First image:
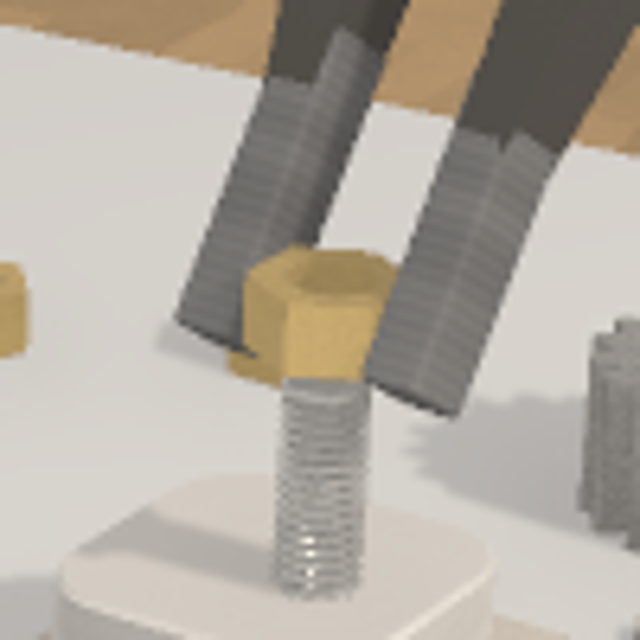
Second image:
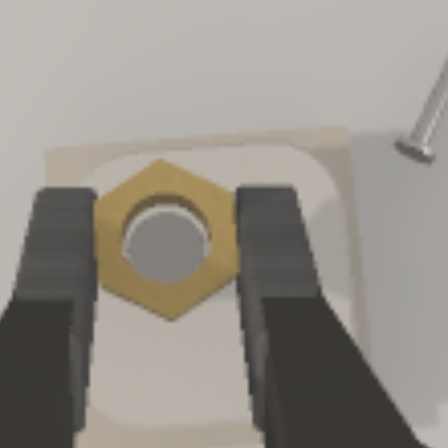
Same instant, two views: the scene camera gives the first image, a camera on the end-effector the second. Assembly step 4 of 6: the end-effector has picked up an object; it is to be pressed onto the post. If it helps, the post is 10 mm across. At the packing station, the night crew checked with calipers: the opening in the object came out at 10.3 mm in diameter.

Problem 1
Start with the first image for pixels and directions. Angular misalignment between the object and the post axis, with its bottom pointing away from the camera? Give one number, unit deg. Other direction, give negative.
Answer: 0
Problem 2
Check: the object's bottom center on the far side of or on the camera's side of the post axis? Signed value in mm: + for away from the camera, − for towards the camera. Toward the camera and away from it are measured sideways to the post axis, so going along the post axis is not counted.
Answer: 0.0
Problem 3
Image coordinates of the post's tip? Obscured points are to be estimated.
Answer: (326, 378)
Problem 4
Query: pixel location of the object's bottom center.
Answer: (328, 351)
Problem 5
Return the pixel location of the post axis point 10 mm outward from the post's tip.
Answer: (331, 292)
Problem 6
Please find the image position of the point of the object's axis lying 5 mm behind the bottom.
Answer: (331, 308)
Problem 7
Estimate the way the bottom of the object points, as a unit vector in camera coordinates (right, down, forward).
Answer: [-0.10, 0.92, 0.38]
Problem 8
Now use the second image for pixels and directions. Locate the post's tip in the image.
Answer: (166, 249)
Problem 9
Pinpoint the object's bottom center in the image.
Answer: (166, 247)
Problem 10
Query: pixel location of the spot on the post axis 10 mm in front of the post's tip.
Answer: (166, 238)
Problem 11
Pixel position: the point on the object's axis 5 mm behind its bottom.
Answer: (166, 241)
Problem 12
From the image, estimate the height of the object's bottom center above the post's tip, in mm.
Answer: 3.2 mm
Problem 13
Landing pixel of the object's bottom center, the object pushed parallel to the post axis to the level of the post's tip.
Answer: (166, 250)
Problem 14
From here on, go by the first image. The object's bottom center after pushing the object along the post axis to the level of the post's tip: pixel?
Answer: (327, 378)
